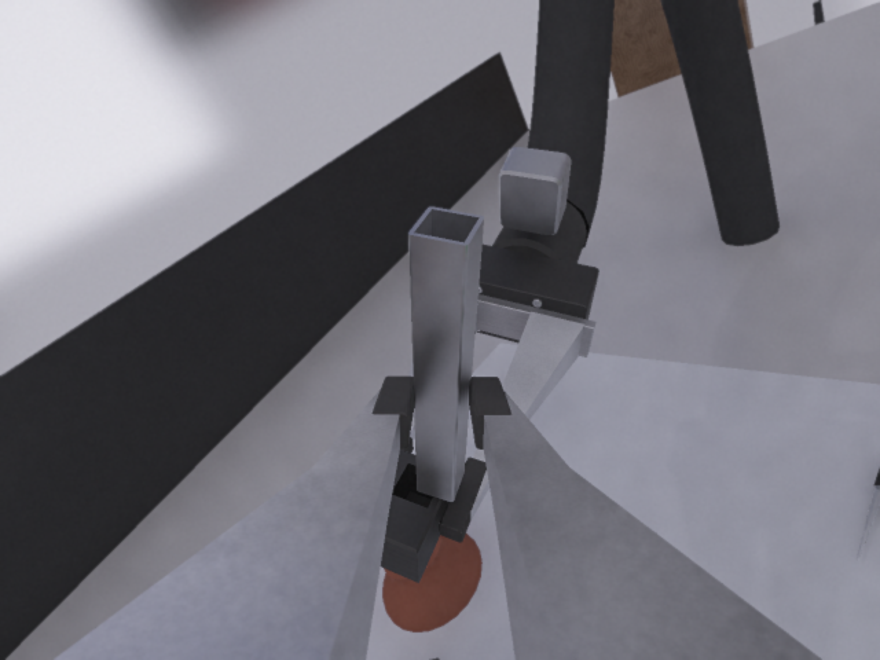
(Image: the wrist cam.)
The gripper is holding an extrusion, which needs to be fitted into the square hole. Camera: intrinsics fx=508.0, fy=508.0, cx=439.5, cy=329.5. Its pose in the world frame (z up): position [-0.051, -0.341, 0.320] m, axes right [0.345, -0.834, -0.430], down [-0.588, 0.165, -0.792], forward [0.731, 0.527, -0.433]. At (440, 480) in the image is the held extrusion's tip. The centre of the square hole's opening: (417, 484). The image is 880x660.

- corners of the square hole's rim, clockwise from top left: (408, 462), (443, 475), (427, 508), (390, 494)
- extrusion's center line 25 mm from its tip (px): (441, 441)
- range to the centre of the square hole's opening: 20.9 cm
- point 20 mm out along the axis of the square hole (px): (416, 452)
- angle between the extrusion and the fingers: 61 degrees

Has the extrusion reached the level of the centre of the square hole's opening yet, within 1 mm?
no
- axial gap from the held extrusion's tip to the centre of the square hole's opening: 3 mm
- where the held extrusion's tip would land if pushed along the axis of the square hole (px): (440, 485)
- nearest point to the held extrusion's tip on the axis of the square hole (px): (417, 479)

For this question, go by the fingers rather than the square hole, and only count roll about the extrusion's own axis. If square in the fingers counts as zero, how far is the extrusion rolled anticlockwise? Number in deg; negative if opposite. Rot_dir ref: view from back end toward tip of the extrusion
-19

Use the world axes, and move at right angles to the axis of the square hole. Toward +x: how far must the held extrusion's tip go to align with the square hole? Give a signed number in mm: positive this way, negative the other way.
-3

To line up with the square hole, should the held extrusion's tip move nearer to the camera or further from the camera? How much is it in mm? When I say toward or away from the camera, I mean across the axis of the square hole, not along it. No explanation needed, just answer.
further, 1 mm

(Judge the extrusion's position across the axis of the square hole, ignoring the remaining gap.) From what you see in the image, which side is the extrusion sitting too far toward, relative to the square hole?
The right

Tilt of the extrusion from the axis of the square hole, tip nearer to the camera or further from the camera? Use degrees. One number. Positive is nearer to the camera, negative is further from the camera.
-2

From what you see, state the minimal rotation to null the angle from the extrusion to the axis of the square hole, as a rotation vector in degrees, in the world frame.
[-1, 2, 1]

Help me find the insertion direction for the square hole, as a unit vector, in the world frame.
[0.00, 0.46, -0.89]

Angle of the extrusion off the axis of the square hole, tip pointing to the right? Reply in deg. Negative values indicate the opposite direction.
-1

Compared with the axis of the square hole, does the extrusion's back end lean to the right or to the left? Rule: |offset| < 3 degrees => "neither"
neither

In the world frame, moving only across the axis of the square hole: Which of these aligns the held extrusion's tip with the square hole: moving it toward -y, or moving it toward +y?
+y
